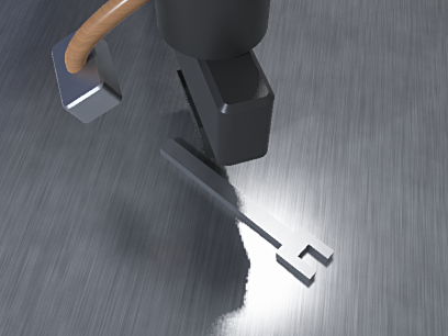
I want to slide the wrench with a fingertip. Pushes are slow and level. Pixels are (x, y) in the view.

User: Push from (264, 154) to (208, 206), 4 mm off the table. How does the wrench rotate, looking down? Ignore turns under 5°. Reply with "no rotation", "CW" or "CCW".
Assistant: CCW
